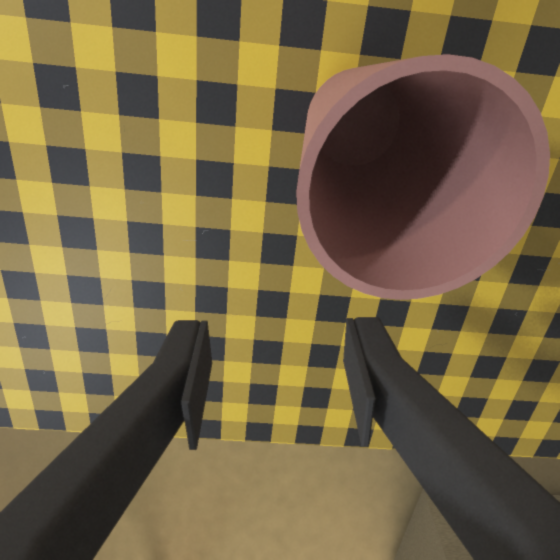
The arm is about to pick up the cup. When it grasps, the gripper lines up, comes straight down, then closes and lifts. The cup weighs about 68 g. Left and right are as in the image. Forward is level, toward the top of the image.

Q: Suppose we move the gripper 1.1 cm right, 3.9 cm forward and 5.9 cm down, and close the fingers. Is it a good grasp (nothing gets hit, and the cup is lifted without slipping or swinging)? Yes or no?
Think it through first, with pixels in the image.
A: Open fingertips: (252, 156) and (359, 154)
Their height above the table: 6.9 cm
Way in: clear.
The fingers overlap it by 4.3 cm from their tips.
Width at the pads: 0.7 cm
Once gripped, the pads press on it about 5° from head-on.
Weight: about 68 g
Center of mass: (378, 146), 3.1 cm horizontally from the middle of where it's gripped
The pads can hold that.
Answer: Yes

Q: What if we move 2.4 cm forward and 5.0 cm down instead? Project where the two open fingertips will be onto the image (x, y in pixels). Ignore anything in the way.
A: (222, 204) and (329, 202)

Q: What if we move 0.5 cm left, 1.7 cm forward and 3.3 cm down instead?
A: (204, 241) and (320, 239)

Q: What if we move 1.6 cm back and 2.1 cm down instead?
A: (221, 342) and (332, 340)

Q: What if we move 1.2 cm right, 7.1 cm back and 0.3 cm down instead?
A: (257, 488) and (361, 485)
